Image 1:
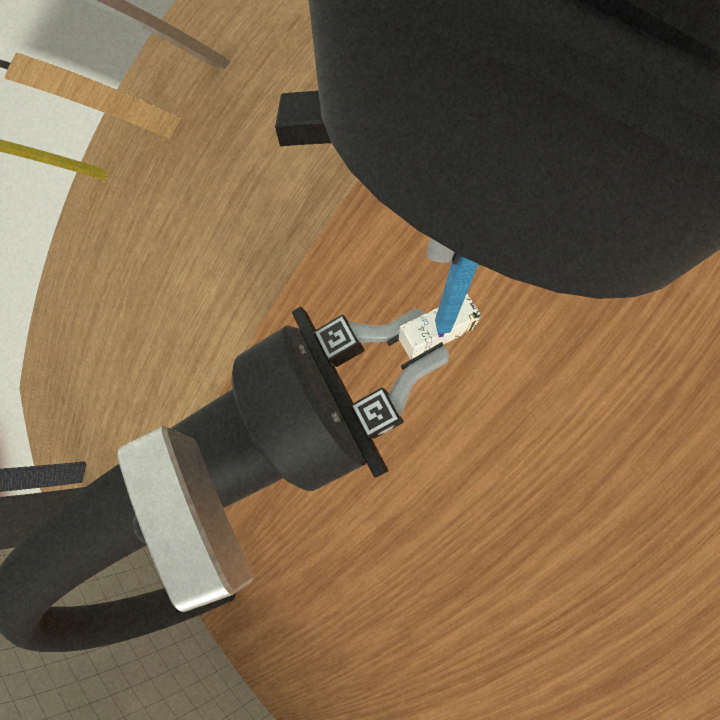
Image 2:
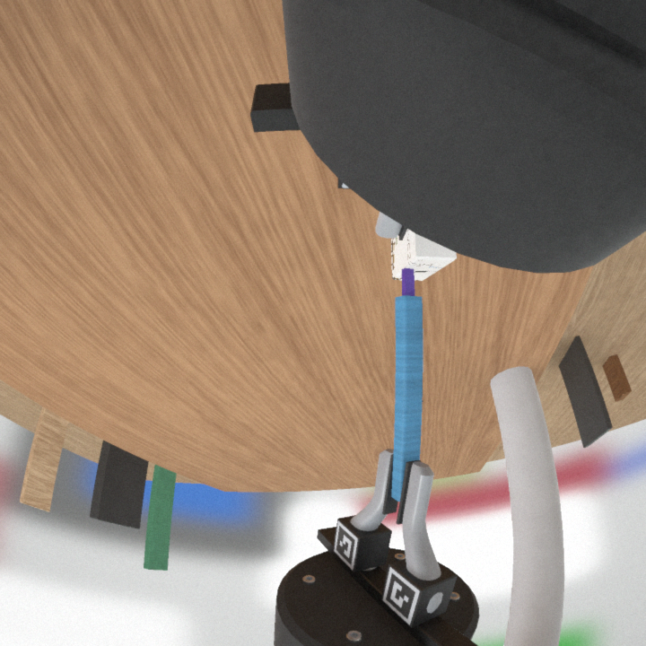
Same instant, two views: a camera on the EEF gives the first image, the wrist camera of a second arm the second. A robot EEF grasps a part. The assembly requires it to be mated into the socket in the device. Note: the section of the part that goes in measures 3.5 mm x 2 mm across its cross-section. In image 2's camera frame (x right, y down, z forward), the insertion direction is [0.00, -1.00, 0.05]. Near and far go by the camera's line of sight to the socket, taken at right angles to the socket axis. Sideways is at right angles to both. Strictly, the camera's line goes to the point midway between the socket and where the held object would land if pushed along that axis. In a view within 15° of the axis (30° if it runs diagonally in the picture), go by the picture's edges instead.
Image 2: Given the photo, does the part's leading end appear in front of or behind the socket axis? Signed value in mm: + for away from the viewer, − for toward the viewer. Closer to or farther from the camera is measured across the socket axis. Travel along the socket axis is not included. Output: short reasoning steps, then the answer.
Image 2: tip at (407, 268), socket at (420, 271)
Image 1: tip at (440, 333), socket at (442, 319)
Let g be the gap along the axis, d the offset away from image 2's camera, and s the offset to the right in image 2
s ≈ -4.2 mm
In image 2 it looks -1.0 mm out along the axis: 0.98 g + 0.19 d = -1.0
In image 1 it looks -6.2 mm out along the axis: 0.44 g + 0.8 d + 0.4 s = -6.2
Solving: g = 0.1 mm, d = -5.7 mm
Answer: -5.7
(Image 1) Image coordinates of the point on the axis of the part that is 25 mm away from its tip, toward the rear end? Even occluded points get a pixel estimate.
(449, 308)
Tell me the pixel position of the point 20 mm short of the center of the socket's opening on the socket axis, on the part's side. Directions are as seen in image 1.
(449, 298)
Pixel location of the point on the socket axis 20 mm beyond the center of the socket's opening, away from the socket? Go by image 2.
(422, 331)
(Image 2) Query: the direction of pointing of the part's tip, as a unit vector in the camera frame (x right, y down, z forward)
[0.00, -1.00, 0.05]
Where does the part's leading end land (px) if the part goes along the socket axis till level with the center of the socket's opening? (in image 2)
(407, 268)
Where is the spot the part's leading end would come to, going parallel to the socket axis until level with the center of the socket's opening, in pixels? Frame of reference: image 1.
(440, 333)
